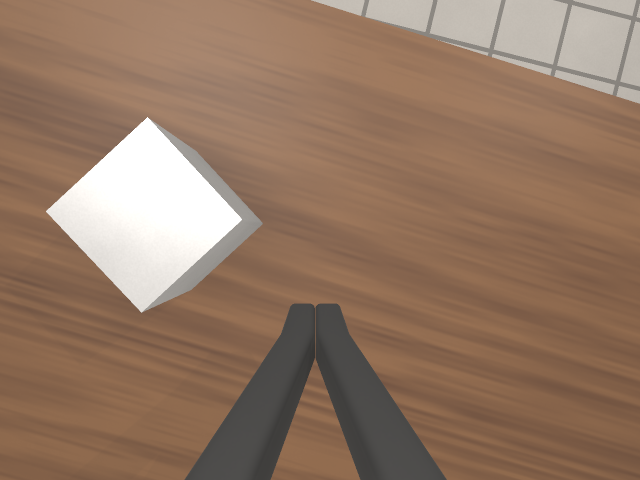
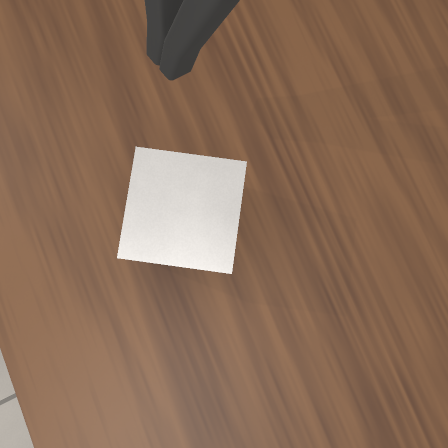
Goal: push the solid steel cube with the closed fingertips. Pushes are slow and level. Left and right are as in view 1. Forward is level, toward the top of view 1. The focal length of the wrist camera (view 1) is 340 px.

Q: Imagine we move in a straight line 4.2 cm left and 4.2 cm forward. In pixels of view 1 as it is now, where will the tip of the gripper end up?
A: (201, 205)

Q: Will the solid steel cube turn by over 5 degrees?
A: Yes.
